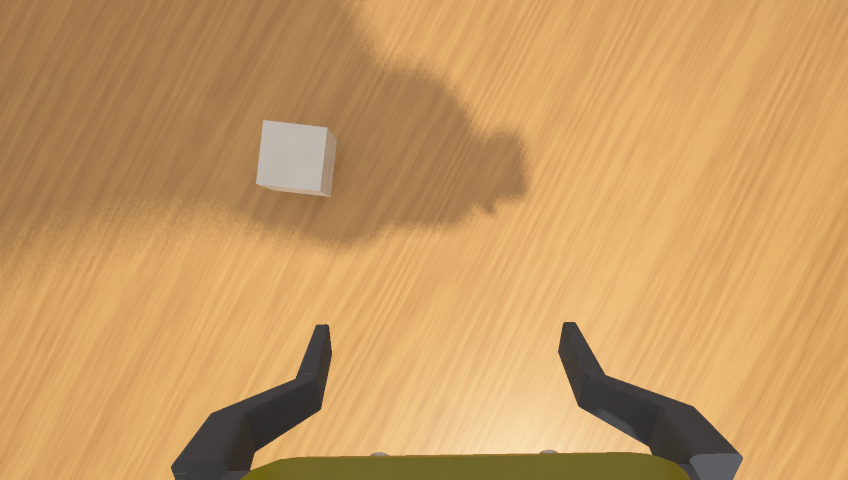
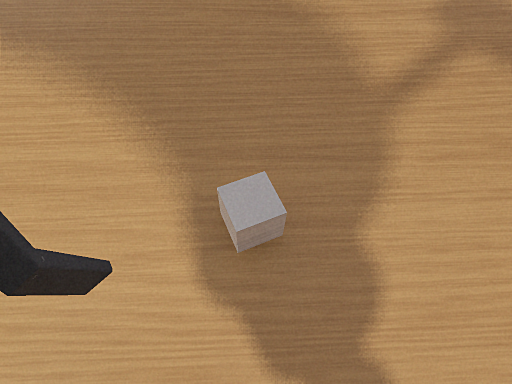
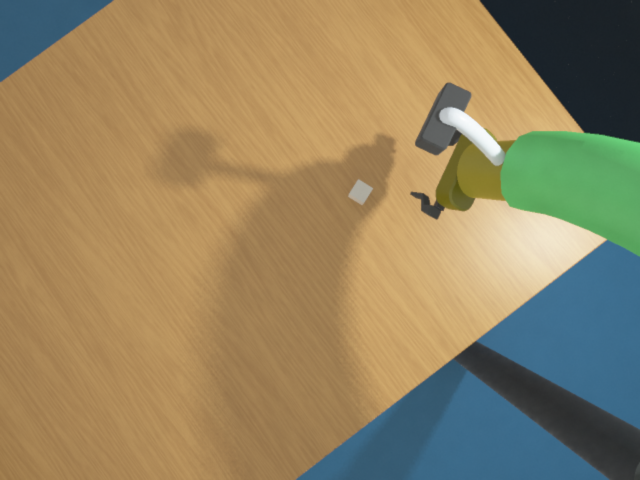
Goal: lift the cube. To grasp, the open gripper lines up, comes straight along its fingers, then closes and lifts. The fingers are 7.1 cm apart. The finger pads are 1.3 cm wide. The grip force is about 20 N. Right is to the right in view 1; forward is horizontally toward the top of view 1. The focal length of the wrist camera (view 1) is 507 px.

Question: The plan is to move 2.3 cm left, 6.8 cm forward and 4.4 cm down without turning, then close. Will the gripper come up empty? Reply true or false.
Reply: true

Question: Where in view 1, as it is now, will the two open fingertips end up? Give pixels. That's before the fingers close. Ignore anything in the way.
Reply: (290, 144) and (470, 144)

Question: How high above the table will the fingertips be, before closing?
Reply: 1.5 cm
